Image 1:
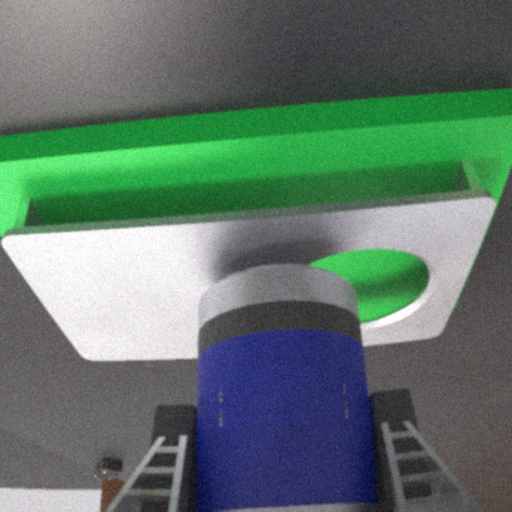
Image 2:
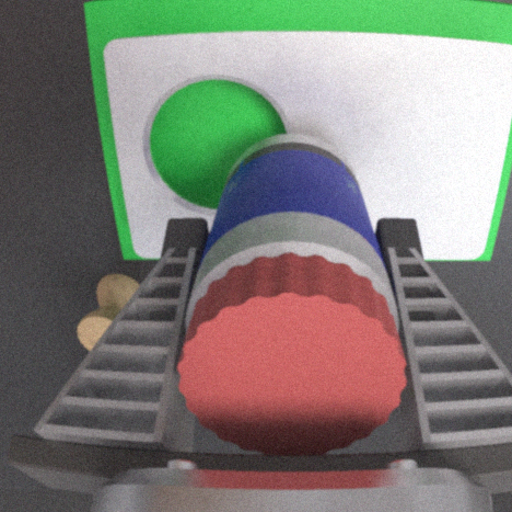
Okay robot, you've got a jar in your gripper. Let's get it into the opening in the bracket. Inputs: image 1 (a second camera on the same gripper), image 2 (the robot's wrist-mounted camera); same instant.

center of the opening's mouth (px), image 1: (356, 295)
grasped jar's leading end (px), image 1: (277, 297)
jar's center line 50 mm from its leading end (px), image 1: (286, 490)
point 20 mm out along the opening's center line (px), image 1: (365, 359)
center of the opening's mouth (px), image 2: (217, 149)
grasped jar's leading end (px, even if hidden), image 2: (292, 196)
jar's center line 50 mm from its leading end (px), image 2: (292, 286)
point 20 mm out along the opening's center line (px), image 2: (207, 177)
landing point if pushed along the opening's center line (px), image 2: (292, 188)
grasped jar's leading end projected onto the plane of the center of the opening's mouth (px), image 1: (275, 278)
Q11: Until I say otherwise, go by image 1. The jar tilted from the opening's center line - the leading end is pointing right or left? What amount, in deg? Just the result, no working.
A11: 0°
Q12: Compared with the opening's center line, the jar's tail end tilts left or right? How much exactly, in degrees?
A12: 0°
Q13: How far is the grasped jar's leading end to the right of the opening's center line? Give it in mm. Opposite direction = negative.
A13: -21.8
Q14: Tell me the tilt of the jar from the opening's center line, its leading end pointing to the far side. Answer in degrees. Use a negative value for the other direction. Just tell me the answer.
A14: -4
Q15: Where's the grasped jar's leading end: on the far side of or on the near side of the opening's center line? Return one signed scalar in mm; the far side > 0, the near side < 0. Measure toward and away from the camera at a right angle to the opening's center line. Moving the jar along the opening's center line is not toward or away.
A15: -15.2
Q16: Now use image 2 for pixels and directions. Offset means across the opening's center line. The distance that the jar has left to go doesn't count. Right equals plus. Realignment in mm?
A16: -25.0 mm
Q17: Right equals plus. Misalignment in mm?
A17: 25.0 mm
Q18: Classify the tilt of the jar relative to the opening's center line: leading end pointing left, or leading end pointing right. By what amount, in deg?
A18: right, 1°
